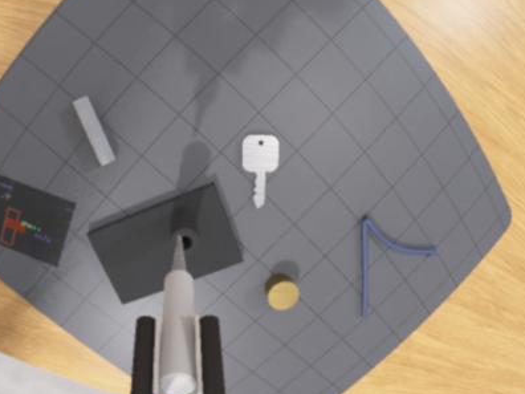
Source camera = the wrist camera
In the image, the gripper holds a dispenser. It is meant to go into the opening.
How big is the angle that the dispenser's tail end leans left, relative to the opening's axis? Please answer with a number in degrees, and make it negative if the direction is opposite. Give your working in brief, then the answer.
Tip at (179, 235)
50 mm back along its center line: (178, 292)
If it were straight, that would be at (179, 274)
The difference has a component of 1.4 px left
At about 2.31 px/mm, that's 1.4 / 2.31 = 0.6 mm
Its tail end leans asin(0.6 / 50) = 1° that way, so its tip points right
Final answer: 1
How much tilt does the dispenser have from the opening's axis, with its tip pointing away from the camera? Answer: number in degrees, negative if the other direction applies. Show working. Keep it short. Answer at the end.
If it were straight, the dispenser would be seen about 19° from end-on
It's seen about 30° from end-on
Its tail end leans 30 - 19 = 11° away from the camera, so its tip points toward the camera
Final answer: -11
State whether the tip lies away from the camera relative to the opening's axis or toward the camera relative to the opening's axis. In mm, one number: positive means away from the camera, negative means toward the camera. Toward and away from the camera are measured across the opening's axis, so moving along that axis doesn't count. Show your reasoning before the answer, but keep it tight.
Tip at (179, 235), opening at (184, 243)
Gap along the axis ≈ 6.0 mm
Pushed straight in, it lands at (179, 232)
Its miss has a component of 10.9 px toward the camera
Scale that way ≈ 1.66 px/mm
Offset = 10.9 / 1.66 = 6.6 mm
Final answer: -6.6
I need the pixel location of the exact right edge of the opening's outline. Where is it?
(192, 242)
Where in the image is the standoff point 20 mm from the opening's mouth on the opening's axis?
(185, 256)
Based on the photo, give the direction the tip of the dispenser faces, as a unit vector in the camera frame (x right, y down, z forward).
[0.00, -0.51, 0.86]
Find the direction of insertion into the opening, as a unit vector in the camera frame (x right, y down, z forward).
[-0.01, -0.35, 0.94]
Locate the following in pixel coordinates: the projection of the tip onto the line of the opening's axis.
(185, 246)
